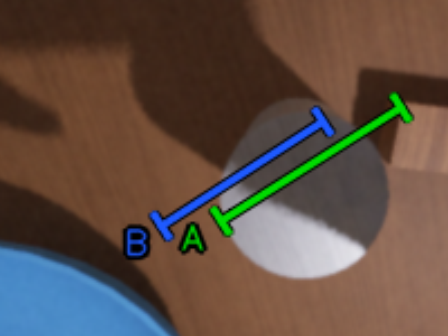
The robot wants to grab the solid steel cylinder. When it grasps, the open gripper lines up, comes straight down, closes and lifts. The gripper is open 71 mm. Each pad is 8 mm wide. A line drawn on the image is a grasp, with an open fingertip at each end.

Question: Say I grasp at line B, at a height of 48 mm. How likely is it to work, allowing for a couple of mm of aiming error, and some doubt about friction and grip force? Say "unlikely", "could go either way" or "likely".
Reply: unlikely
